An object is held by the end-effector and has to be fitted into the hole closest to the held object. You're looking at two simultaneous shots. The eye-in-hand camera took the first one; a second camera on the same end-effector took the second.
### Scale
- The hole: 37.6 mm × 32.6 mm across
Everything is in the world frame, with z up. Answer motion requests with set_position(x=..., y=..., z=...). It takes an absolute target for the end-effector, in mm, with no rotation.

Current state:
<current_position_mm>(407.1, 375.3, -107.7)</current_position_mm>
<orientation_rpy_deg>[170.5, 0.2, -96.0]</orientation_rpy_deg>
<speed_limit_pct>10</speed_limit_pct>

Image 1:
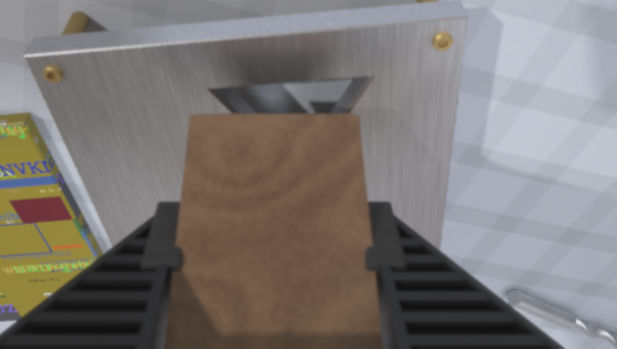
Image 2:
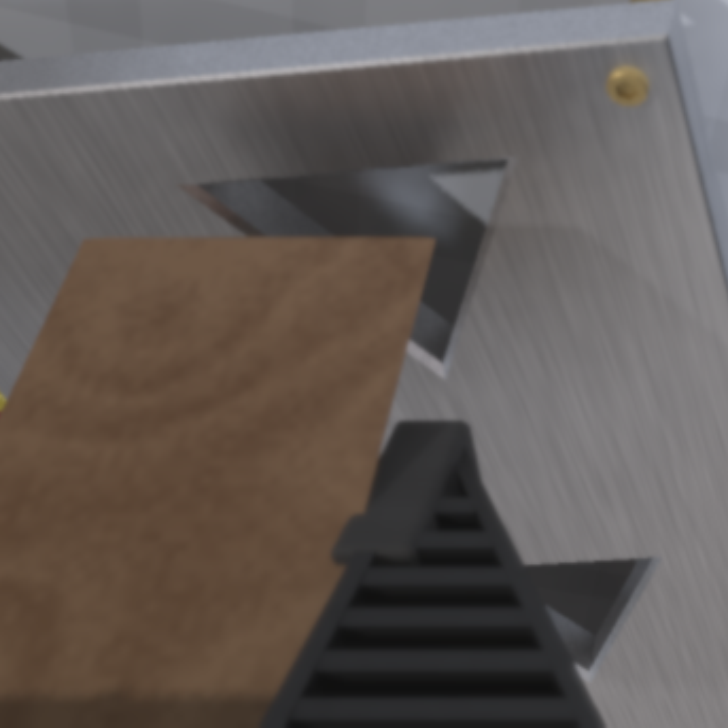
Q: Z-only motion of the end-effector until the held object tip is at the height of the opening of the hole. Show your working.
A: Now at (407.1, 375.3, -107.7)
Move by (0.0, 0.0, -10.7)
x: 407.1 + 0.0 = 407.1
y: 375.3 + 0.0 = 375.3
z: -107.7 - 10.7 = -118.4
Final answer: set_position(x=407.1, y=375.3, z=-118.4)
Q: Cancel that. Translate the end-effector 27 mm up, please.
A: set_position(x=407.1, y=375.3, z=-80.7)
